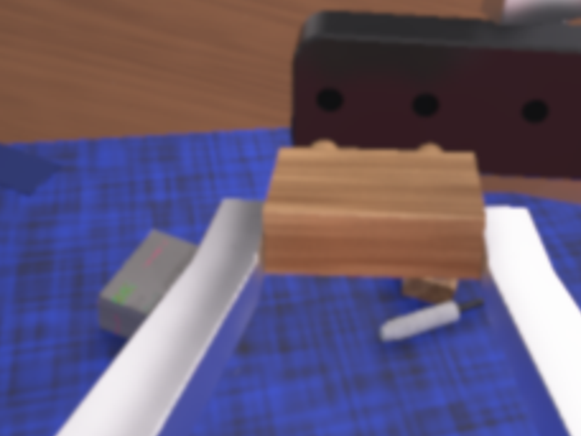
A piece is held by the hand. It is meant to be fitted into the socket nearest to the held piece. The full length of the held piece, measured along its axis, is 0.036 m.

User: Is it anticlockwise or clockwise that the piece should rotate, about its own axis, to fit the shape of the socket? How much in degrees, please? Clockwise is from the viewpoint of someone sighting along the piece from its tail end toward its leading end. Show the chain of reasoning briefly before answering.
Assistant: Across its leading end, its midline runs from (309, 152) to (443, 157)
Matched to the socket, that would run from (309, 151) to (443, 158)
So it's rolled about 1° anticlockwise
So: Clockwise, 1°
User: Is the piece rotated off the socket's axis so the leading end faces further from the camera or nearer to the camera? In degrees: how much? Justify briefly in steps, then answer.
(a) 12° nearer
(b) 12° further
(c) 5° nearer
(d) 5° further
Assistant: If it were straight, the piece would be seen about 34° from end-on
It's seen about 29° from end-on
Its tail end leans 34 - 29 = 5° nearer to the camera, so its leading end points further from the camera
So: d
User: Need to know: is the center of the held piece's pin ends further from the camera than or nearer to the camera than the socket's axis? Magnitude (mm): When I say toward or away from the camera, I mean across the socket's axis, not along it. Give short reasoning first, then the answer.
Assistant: Leading end at (376, 155), socket at (377, 102)
Gap along the axis ≈ 20.3 mm
Pushed straight in, it lands at (378, 110)
Its miss has a component of 8.2 px further from the camera
Scale that way ≈ 3.34 px/mm
Offset = 8.2 / 3.34 = 2.5 mm
So: Further, 2.5 mm
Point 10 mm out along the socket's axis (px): (376, 123)
